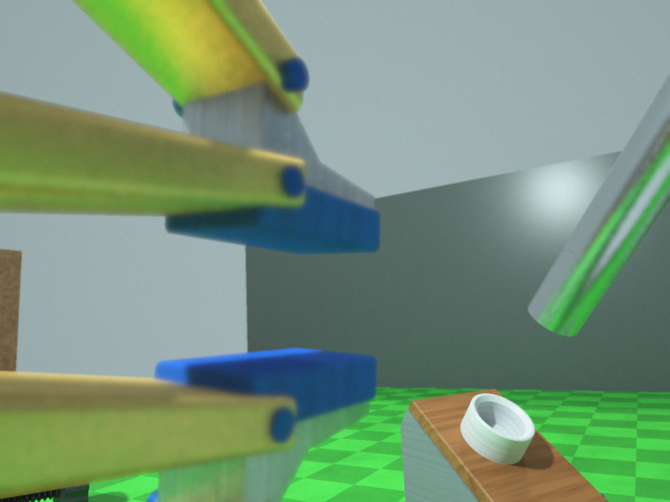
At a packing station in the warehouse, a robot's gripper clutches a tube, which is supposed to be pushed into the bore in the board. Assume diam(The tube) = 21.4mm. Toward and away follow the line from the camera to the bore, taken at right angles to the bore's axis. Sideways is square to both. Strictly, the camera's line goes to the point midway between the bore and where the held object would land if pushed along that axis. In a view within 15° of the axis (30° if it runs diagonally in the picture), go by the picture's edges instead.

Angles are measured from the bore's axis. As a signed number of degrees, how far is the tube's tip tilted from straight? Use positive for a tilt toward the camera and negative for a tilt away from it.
-4°
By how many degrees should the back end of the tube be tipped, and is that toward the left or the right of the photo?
5°, toward the left.
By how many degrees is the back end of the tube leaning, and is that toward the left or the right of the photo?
5°, toward the right.
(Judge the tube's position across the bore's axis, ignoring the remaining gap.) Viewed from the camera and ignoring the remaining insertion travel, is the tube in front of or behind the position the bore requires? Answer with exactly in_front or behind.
behind
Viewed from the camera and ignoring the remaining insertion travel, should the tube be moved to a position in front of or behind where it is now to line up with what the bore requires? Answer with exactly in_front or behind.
in_front
